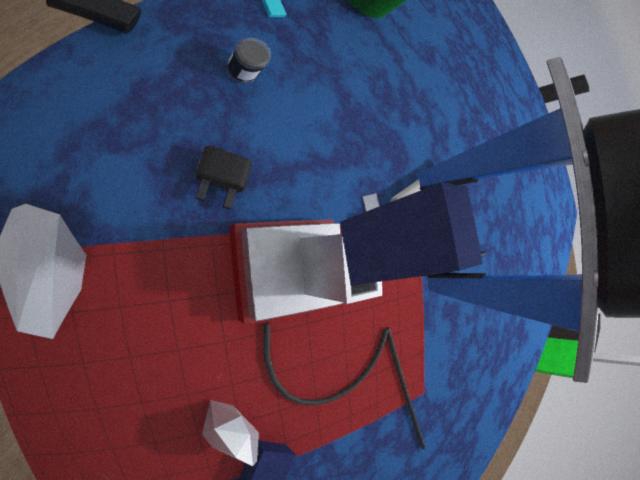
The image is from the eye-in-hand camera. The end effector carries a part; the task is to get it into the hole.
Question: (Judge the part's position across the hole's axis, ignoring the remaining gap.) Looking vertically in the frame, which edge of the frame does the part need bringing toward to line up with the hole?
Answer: The bottom edge

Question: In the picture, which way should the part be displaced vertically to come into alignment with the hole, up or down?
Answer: Down

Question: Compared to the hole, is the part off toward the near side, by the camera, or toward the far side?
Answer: Toward the near side, 21.3 mm.

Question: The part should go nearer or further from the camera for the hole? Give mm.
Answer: Further, 21.3 mm.

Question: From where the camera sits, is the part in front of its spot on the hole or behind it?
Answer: in front

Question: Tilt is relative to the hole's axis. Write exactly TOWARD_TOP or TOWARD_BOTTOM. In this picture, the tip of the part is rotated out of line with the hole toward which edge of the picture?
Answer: TOWARD_BOTTOM

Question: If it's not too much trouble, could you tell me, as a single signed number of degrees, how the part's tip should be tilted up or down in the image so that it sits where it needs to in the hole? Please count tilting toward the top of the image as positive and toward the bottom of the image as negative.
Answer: +8°
